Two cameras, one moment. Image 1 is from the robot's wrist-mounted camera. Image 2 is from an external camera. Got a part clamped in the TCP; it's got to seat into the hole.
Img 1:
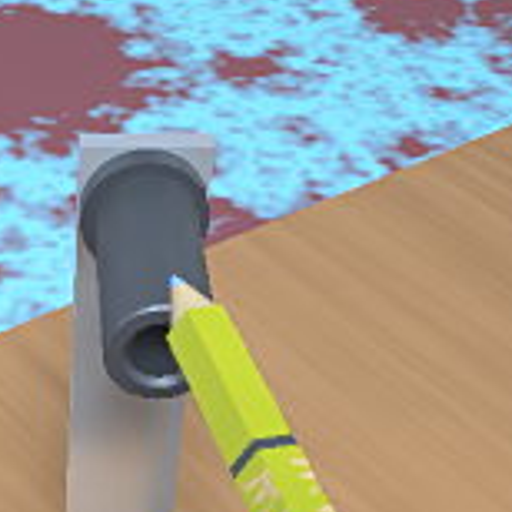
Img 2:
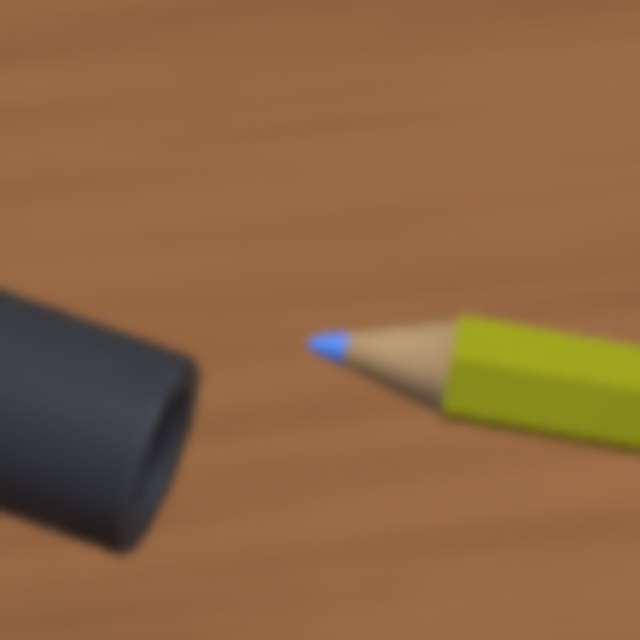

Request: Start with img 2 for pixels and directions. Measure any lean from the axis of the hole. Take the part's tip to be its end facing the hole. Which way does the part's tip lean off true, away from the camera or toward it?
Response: Toward
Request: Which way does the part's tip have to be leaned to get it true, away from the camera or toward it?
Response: Away
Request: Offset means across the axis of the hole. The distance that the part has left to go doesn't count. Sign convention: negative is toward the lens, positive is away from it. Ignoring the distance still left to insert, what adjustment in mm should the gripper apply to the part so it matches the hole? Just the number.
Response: 17
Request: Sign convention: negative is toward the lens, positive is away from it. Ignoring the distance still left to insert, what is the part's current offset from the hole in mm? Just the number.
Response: -17
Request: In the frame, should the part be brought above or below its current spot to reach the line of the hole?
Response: Below
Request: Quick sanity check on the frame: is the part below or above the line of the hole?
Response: Above
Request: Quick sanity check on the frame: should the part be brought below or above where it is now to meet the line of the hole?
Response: Below
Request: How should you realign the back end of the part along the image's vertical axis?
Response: Tilt it down
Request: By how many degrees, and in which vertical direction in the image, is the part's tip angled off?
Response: 9° down
